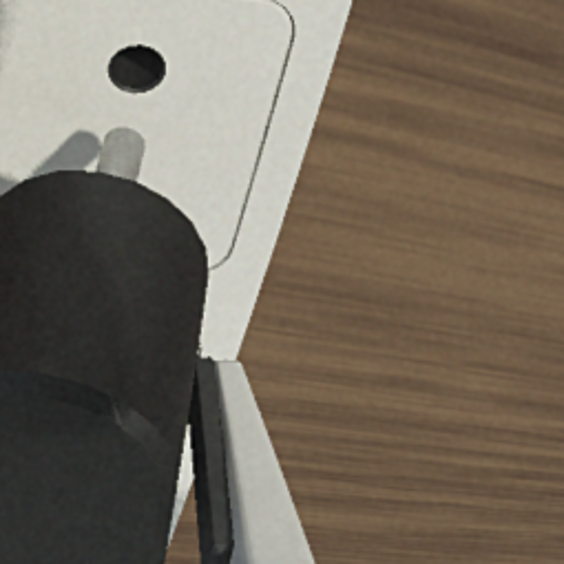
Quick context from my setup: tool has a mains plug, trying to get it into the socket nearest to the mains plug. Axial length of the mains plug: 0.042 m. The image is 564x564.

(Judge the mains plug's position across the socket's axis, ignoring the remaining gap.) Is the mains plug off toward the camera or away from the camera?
away from the camera
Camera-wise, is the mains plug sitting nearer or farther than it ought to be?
farther
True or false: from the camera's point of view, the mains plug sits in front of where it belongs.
False
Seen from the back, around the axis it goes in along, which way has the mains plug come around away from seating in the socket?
Counterclockwise
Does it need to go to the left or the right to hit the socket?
right
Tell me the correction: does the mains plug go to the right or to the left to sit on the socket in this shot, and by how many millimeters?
To the right, 0.8 millimeters
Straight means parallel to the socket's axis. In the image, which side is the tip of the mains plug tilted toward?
Right
